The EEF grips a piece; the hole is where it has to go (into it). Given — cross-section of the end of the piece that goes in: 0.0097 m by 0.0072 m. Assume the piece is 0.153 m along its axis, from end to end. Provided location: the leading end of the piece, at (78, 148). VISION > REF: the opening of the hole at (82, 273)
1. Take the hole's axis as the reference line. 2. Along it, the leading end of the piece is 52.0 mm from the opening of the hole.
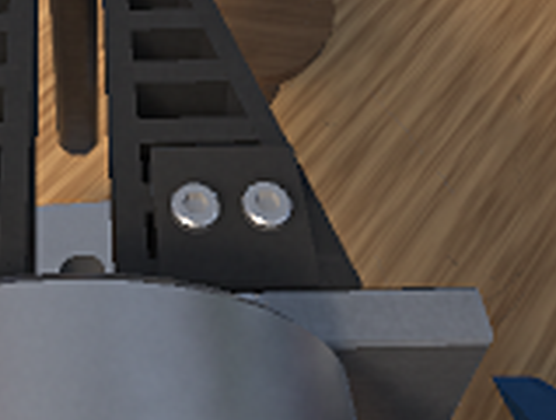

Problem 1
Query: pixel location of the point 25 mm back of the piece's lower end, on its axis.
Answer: (76, 83)
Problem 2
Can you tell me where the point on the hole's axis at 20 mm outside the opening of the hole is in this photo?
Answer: (81, 235)
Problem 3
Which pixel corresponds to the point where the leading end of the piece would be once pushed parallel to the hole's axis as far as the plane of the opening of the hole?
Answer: (82, 255)
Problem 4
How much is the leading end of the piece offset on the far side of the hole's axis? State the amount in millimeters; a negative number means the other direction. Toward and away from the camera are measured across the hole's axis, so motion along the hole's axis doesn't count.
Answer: 5
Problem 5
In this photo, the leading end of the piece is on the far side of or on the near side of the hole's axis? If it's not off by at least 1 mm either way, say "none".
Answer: far side
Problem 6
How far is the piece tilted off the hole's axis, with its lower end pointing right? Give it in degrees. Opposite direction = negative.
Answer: 0
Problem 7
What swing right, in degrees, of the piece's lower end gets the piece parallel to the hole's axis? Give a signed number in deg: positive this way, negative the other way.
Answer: 0
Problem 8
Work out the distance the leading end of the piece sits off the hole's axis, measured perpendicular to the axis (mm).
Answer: 5 mm
